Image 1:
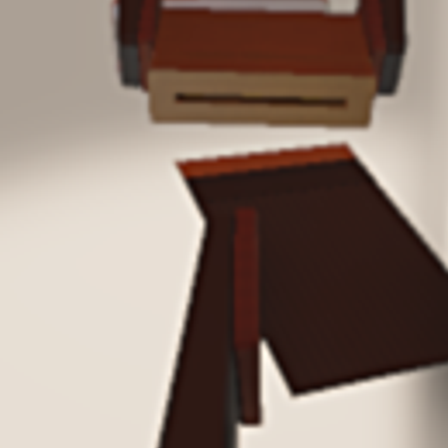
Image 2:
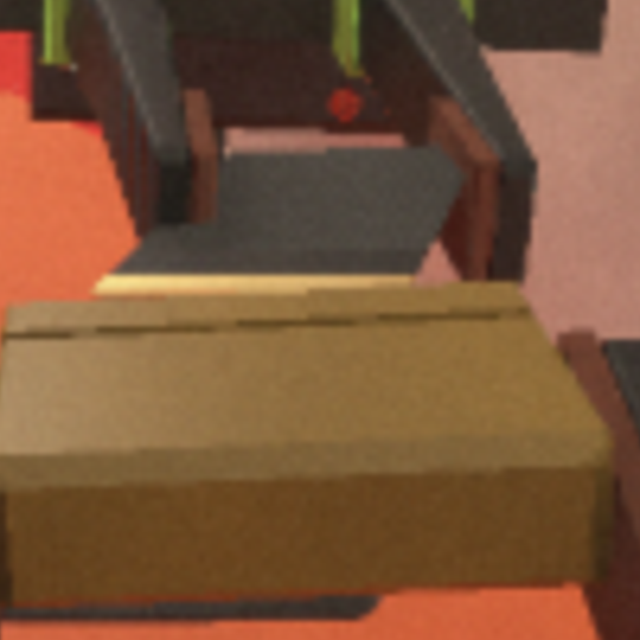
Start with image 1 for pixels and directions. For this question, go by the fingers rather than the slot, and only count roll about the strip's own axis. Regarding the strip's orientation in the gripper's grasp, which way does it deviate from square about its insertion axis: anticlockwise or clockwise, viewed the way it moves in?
Clockwise
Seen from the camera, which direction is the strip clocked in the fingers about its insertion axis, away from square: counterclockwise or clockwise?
clockwise
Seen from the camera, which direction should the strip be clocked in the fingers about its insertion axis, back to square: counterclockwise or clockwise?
counterclockwise
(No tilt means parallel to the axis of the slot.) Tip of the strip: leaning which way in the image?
Left
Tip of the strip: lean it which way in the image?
Right
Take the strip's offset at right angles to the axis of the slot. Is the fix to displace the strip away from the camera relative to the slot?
Yes
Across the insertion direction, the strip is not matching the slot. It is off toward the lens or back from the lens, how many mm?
Toward the lens, 2.3 mm.
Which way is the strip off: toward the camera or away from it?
Toward the camera, 2.3 mm.
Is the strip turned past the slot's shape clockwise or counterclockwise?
clockwise
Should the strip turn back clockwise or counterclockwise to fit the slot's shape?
counterclockwise
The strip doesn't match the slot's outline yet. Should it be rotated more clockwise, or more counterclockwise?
It should be rotated more counterclockwise.
